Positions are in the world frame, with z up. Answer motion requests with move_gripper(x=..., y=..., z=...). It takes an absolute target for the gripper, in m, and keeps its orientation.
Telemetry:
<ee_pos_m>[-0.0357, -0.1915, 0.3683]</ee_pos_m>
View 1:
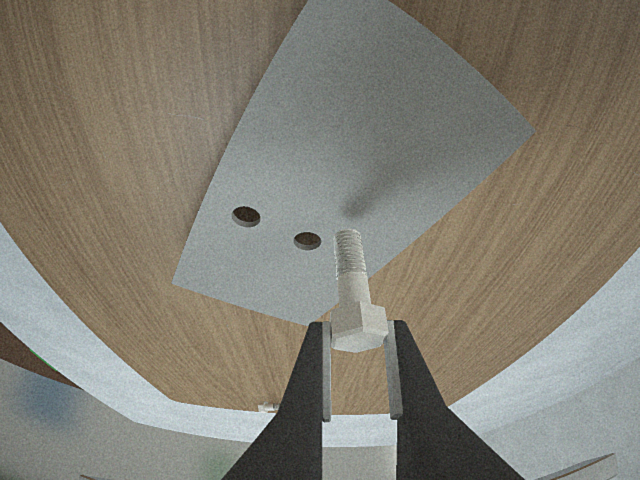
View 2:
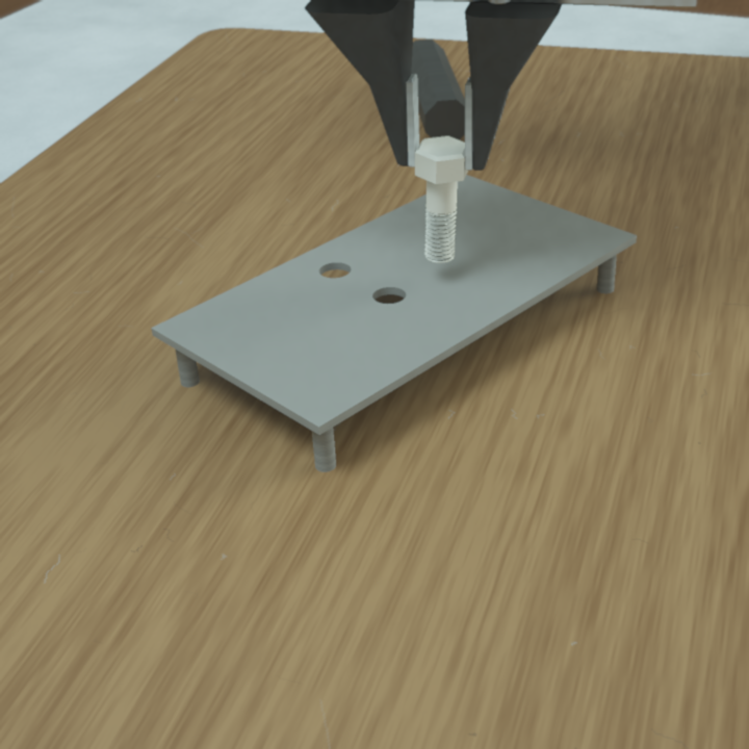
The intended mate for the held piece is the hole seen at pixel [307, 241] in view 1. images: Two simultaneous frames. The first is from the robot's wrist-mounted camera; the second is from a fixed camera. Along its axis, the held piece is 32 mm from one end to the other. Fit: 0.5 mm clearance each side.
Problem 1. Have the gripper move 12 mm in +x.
move_gripper(x=-0.0237, y=-0.1915, z=0.3683)

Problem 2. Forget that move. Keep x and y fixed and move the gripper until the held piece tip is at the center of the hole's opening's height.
move_gripper(x=-0.0357, y=-0.1915, z=0.3610)
